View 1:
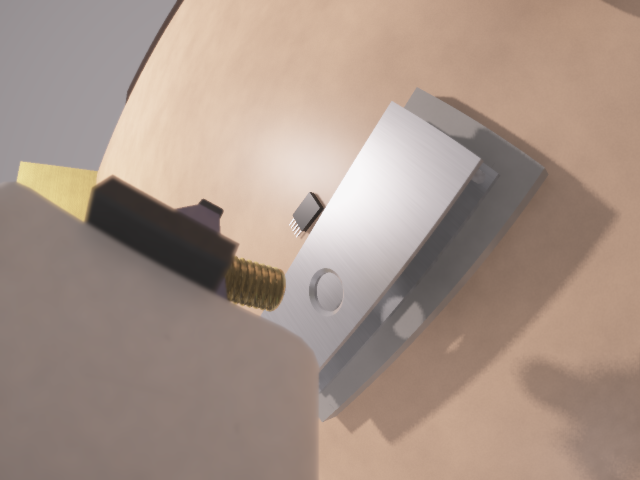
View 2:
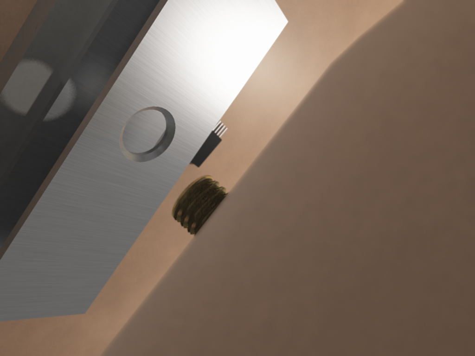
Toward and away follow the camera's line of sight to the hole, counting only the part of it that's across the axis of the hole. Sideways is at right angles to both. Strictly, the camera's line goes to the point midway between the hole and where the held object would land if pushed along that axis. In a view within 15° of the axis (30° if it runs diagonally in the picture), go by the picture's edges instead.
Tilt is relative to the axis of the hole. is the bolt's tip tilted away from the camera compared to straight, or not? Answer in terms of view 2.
no
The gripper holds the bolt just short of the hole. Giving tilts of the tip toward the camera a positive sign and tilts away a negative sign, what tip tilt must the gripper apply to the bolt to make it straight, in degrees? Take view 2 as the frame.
-17°
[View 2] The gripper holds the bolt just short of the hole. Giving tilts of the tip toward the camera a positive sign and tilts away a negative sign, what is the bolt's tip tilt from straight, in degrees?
+17°
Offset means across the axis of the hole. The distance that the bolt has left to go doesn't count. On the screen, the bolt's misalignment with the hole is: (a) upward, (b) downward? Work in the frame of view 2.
(b) downward
